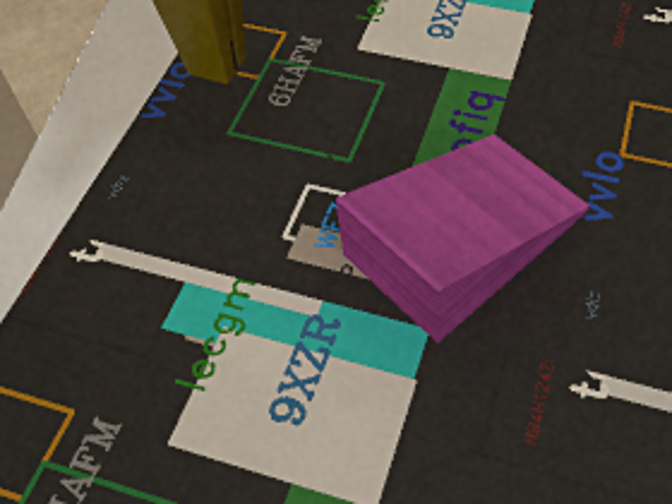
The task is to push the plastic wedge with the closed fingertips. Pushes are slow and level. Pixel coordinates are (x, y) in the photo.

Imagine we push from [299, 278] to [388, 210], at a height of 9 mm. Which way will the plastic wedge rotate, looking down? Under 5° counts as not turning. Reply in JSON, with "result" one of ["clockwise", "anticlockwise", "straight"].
{"result": "clockwise"}
